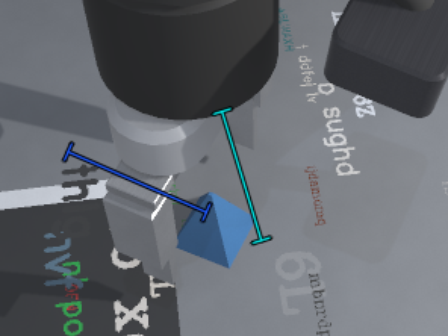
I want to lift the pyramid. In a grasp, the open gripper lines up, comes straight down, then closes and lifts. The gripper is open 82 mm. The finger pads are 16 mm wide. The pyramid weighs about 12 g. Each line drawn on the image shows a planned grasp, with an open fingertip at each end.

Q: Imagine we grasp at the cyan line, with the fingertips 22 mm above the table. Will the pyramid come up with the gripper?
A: No
